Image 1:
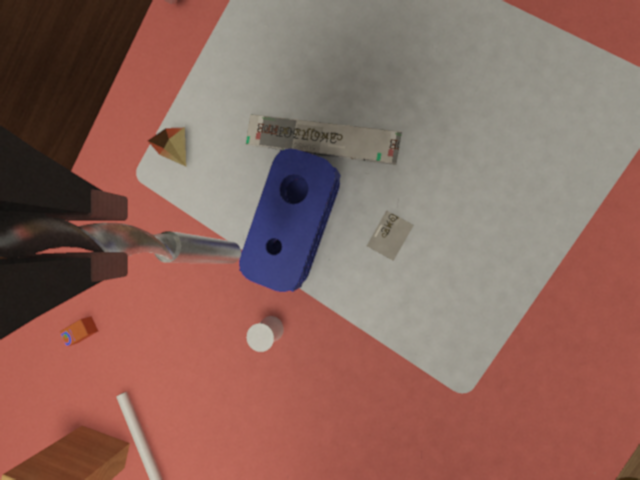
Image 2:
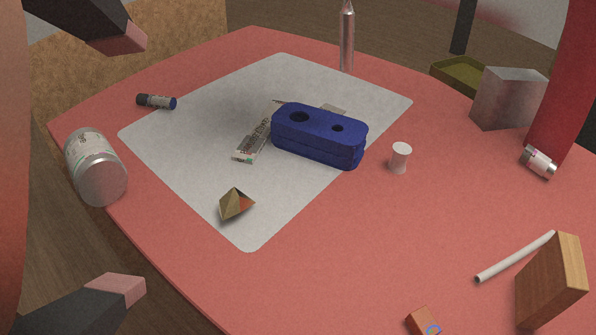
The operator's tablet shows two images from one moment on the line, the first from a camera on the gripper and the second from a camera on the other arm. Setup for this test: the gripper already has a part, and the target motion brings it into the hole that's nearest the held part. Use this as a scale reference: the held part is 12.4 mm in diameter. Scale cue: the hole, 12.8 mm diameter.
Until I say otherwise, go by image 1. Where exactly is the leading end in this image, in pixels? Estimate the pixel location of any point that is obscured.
(231, 252)

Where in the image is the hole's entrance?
(273, 246)

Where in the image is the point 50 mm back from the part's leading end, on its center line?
(175, 247)

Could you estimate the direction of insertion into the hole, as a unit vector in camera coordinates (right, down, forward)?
[0.16, 0.00, 0.99]

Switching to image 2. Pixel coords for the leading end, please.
(346, 70)

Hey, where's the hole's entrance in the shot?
(337, 128)

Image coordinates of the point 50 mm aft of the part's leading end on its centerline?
(347, 18)

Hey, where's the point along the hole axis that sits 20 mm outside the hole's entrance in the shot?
(339, 111)

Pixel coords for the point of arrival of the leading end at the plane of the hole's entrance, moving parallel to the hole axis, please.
(339, 130)

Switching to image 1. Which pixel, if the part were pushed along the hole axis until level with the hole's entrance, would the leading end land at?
(269, 250)

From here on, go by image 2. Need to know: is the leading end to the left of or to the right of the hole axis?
Right

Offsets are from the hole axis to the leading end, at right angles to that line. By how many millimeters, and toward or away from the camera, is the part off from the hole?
3 mm toward the camera.

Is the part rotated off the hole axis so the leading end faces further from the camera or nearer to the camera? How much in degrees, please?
Further, 2.5 degrees

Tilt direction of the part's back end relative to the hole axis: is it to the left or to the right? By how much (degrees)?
Left, 4.1 degrees

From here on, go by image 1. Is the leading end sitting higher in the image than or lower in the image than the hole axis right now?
Lower

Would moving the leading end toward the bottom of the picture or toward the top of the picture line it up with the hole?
Up
